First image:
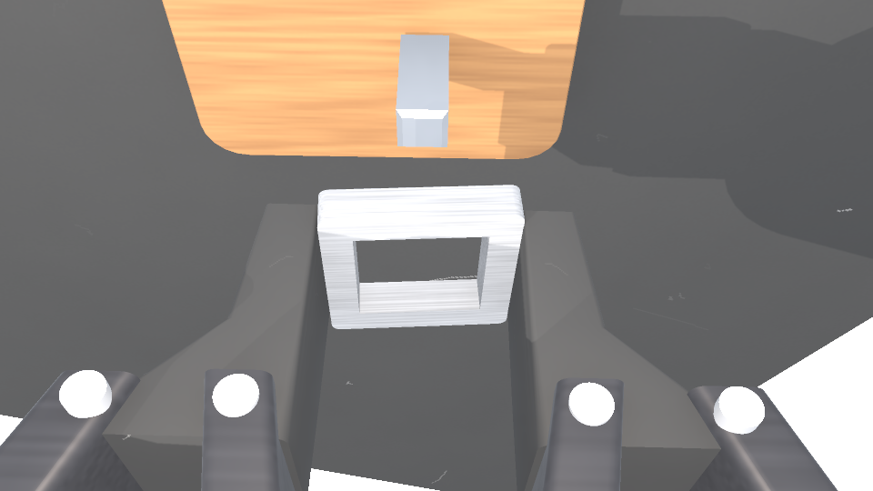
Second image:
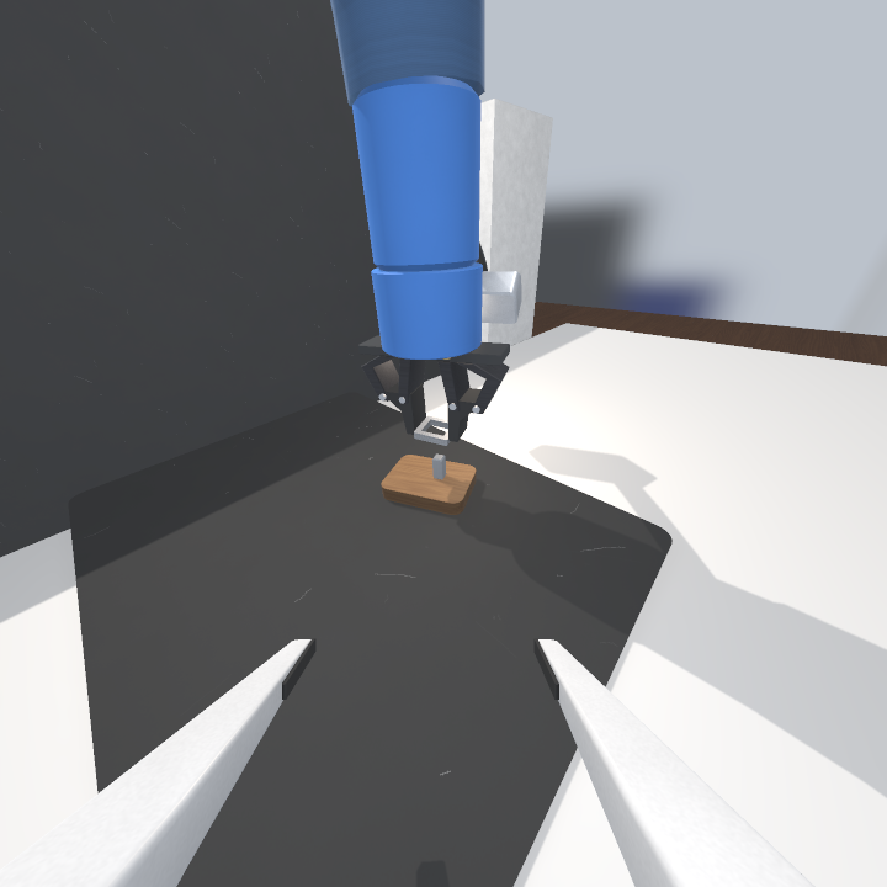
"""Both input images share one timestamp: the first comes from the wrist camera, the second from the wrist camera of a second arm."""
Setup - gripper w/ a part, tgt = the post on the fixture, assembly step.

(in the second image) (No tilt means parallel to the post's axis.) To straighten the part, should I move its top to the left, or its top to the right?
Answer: Top to the left
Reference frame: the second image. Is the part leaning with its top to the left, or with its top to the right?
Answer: Top to the right
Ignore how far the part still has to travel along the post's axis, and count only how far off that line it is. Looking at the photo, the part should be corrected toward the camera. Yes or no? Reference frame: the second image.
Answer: No
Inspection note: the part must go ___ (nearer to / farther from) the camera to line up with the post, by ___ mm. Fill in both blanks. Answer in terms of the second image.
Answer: Farther from, 1 mm
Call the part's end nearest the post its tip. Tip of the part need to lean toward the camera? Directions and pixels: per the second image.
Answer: Yes
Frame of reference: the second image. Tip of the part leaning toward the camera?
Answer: No
